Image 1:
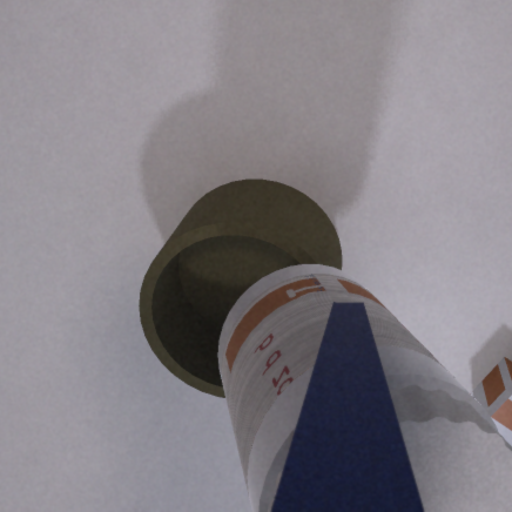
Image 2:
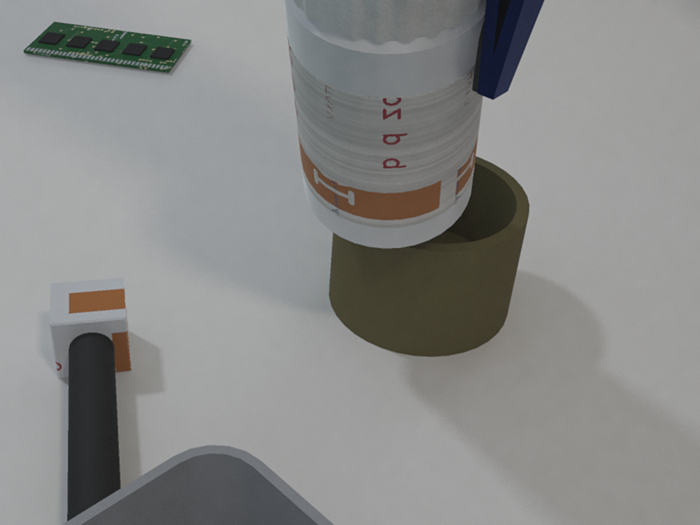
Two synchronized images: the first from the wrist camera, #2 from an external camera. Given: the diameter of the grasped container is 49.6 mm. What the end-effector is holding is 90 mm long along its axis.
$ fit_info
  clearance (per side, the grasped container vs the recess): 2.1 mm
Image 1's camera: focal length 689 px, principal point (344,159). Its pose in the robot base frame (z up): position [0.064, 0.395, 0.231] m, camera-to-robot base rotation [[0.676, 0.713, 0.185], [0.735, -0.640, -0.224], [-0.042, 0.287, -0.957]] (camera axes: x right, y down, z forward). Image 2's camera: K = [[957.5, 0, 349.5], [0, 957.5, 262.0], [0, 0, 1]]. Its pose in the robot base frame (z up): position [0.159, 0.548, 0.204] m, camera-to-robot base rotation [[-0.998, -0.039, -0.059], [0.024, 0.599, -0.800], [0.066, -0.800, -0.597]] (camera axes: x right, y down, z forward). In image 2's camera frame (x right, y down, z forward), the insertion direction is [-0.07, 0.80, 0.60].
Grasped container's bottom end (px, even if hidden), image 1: (302,344)
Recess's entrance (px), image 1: (237,315)
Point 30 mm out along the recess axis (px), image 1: (216,371)
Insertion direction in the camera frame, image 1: [0.04, -0.29, 0.96]
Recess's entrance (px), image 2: (432,194)
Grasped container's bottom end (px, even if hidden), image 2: (387,183)
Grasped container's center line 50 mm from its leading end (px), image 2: (388,60)
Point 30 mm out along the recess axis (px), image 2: (444,110)
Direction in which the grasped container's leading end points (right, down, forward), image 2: [0.03, 0.56, 0.83]
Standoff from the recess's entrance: 12.3 mm
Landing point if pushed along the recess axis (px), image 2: (384,217)
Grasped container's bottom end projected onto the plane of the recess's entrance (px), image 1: (306,322)
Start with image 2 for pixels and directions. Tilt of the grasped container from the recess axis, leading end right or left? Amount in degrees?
Right, 3°
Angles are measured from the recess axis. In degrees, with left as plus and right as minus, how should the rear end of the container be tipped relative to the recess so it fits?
-3°
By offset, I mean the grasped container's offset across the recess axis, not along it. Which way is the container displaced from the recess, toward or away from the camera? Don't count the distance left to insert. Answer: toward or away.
toward
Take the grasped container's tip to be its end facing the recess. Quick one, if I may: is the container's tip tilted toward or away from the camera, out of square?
Away
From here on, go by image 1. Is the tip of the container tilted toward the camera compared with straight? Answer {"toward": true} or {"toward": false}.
{"toward": false}
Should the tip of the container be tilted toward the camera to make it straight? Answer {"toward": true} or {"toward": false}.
{"toward": true}
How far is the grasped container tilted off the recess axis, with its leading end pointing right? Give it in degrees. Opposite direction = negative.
-15
